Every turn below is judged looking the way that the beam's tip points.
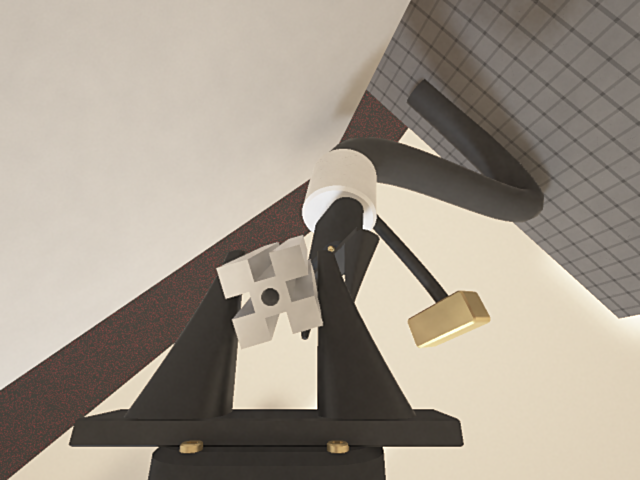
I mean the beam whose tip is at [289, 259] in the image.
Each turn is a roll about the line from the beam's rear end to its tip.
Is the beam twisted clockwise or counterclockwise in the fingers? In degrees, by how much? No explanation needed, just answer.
counterclockwise, 16 degrees
